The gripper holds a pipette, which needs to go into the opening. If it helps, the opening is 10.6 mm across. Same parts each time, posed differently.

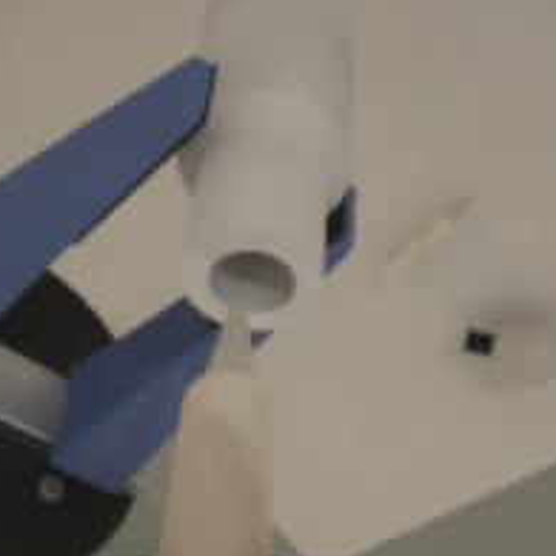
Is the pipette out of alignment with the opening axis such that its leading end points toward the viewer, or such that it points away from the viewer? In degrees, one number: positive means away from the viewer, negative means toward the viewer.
14
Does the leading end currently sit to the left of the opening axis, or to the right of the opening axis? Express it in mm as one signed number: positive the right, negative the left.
-1.3
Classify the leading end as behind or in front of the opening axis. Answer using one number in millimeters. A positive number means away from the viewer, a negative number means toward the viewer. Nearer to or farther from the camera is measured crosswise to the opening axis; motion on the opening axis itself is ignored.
-2.6
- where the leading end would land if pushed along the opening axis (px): (242, 266)

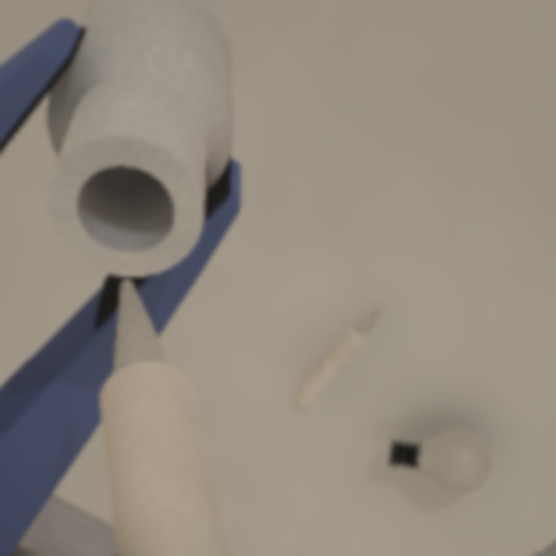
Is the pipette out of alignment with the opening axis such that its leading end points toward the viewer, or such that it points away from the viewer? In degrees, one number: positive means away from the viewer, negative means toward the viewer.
0
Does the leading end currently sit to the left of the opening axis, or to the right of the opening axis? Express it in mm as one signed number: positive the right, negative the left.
1.5
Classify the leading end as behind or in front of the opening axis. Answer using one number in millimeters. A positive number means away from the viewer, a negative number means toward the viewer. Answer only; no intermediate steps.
5.6
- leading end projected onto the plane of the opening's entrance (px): (131, 256)

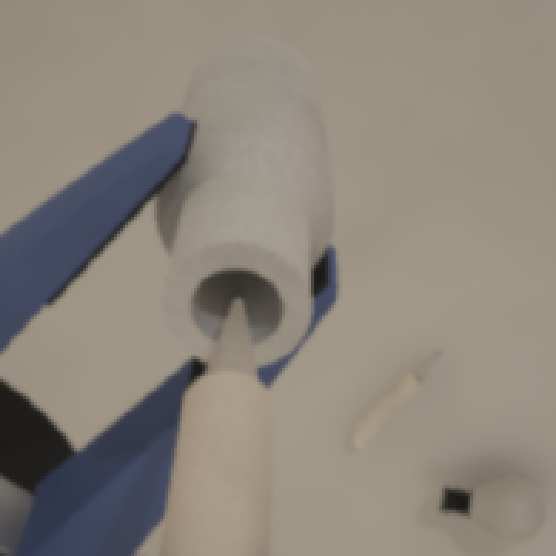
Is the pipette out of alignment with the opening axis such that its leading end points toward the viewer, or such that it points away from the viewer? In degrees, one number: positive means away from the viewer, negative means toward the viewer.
0
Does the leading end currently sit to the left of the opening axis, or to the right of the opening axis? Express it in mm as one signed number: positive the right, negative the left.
0.1
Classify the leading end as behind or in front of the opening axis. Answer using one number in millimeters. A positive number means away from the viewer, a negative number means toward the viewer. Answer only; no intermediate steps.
-1.0
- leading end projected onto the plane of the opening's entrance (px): (238, 302)

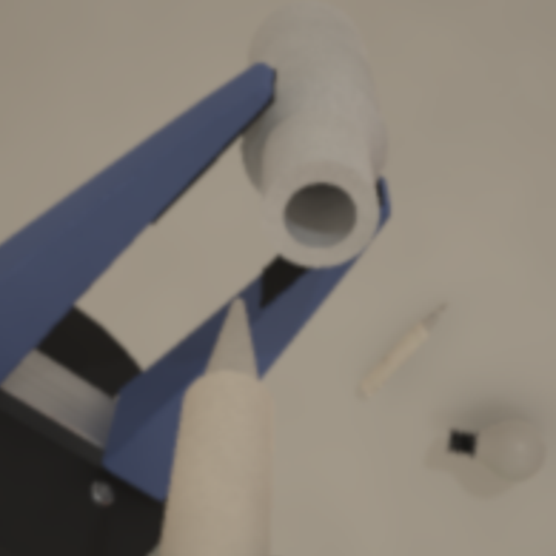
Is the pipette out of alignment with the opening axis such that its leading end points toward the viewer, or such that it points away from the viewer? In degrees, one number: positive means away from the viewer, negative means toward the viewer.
1
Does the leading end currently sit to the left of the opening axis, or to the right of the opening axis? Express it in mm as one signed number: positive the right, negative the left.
-10.5
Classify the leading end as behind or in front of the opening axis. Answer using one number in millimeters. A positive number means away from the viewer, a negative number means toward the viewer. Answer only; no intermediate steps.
-5.0
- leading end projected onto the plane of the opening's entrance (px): (245, 185)

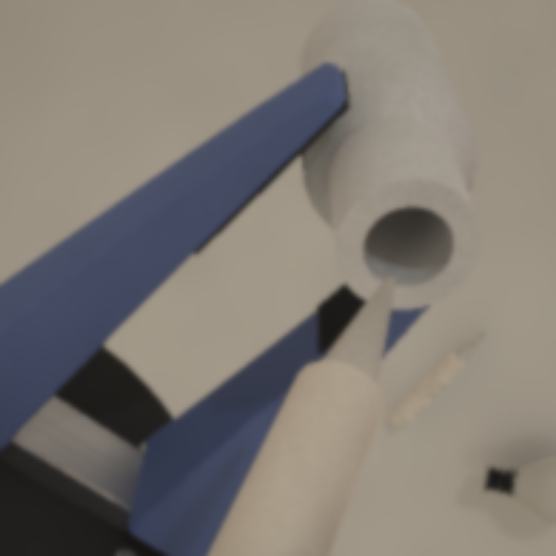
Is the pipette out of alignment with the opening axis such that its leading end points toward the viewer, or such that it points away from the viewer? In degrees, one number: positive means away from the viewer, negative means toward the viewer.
-1
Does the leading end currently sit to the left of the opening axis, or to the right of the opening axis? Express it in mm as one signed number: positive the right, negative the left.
-2.7
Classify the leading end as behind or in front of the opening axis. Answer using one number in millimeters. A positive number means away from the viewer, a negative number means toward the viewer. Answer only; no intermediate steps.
-1.8
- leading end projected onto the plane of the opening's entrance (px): (382, 239)

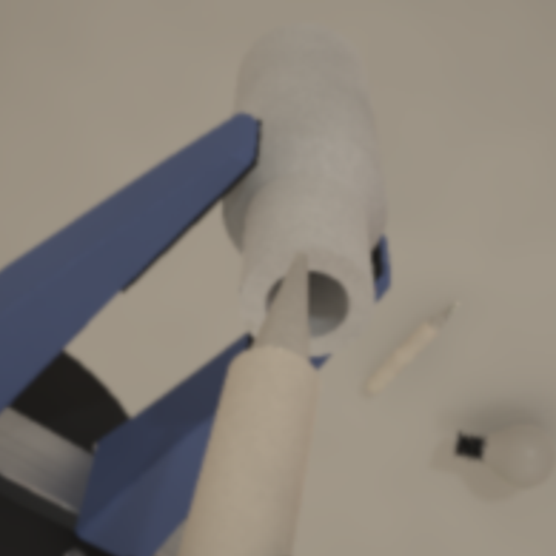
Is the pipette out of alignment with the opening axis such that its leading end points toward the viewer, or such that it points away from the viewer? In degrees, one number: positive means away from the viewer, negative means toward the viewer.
-5
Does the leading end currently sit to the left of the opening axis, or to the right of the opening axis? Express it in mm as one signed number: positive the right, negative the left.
-0.5
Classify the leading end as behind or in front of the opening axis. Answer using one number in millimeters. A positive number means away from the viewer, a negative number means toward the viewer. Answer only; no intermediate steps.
-12.9
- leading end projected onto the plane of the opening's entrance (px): (301, 215)

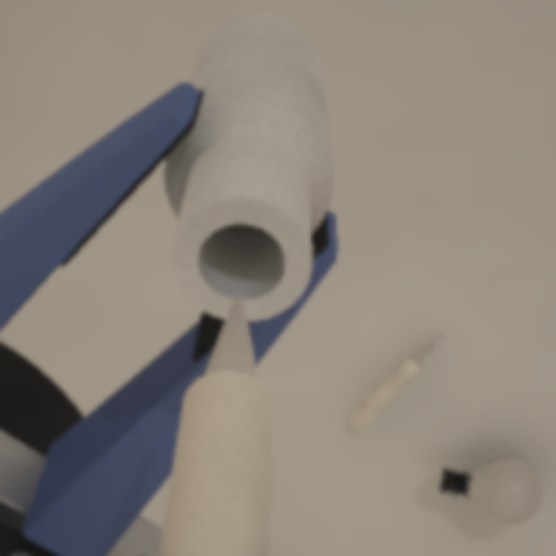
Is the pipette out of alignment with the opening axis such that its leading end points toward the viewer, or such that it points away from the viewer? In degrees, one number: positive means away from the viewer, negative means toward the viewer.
0
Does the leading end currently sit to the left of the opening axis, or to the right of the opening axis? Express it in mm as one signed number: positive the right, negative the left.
0.0
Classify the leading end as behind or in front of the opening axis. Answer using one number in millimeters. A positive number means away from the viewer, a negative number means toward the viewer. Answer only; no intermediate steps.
0.0
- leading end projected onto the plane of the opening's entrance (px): (241, 263)

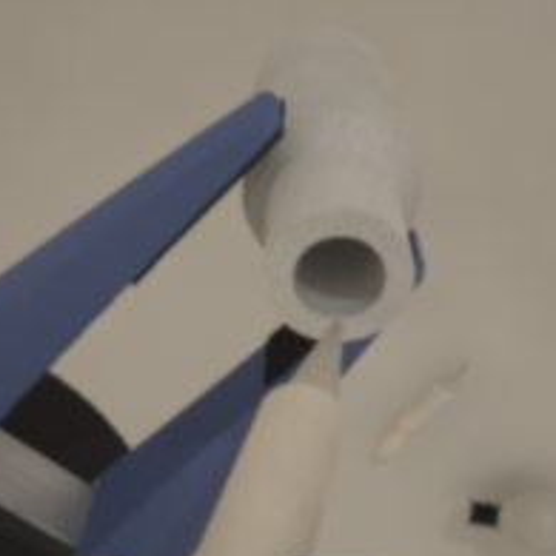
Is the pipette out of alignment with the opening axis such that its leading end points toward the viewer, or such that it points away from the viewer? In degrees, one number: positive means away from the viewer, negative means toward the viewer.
3
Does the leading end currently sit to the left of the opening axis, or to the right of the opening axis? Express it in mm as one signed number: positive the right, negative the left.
-0.7
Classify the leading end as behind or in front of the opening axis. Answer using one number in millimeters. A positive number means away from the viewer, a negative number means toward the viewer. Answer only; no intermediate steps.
4.3
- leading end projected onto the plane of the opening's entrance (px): (336, 311)
